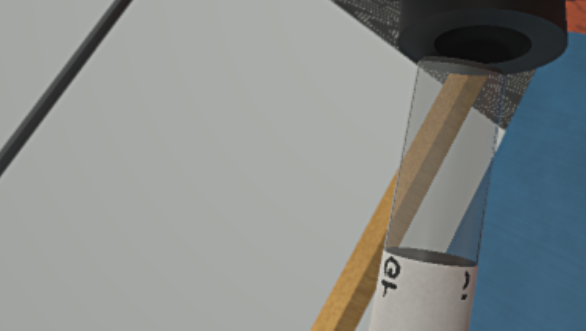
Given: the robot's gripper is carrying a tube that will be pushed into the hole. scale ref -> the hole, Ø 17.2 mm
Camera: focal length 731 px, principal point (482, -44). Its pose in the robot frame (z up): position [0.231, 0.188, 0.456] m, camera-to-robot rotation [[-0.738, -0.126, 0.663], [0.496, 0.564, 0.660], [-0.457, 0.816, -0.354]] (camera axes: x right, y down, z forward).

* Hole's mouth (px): (482, 45)
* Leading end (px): (463, 64)
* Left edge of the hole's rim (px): (433, 45)
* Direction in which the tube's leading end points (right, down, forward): [0.16, -0.95, 0.27]
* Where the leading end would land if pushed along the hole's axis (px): (463, 53)
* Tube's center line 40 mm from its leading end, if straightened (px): (459, 313)
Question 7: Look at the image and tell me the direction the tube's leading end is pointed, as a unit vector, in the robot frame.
[0.18, -0.28, -0.94]
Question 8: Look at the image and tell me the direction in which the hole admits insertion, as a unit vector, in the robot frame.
[0.44, -0.16, -0.88]
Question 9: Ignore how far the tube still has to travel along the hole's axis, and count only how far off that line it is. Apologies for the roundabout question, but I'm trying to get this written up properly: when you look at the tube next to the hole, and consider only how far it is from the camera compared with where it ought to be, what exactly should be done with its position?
Move it closer to the camera
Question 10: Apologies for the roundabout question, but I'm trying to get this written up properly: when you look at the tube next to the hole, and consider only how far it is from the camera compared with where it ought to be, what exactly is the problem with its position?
It's too far from the camera
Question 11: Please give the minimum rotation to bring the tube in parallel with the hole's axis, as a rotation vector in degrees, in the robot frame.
[6, -15, 5]
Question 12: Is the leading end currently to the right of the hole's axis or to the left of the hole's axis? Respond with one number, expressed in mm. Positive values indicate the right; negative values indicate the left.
-3.5
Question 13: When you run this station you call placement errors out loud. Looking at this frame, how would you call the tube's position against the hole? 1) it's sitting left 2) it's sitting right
1
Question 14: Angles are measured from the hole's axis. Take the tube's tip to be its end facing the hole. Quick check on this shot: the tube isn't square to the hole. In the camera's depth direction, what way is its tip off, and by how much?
Toward the camera, 14°
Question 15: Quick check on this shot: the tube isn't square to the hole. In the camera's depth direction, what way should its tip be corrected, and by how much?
Away from the camera, 14°
